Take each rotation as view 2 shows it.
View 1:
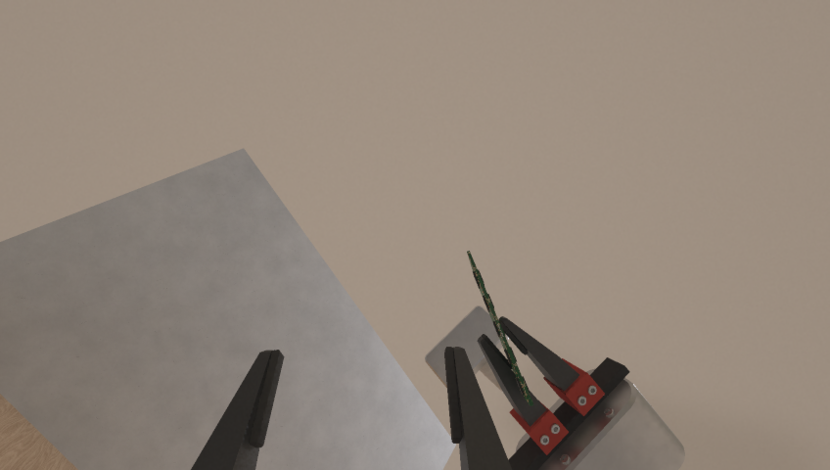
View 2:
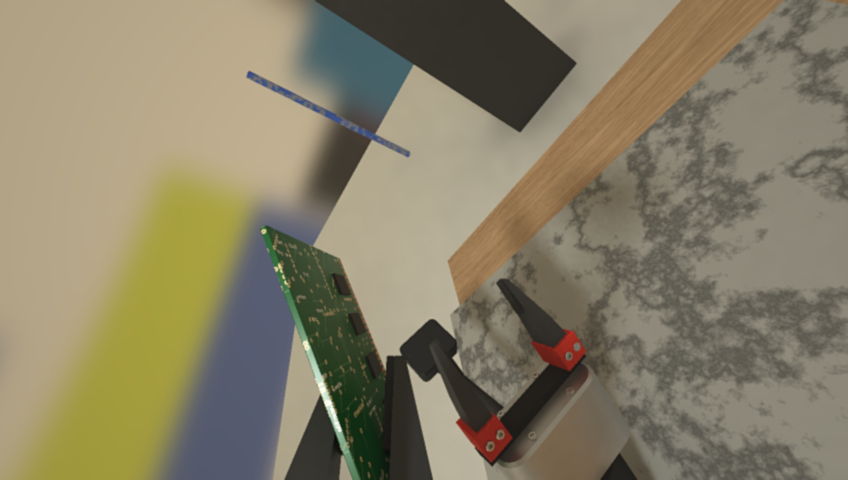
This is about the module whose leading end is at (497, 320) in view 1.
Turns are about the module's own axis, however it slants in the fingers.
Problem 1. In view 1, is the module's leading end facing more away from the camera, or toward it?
Toward

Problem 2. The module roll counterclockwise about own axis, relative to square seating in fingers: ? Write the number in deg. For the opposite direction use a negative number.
23
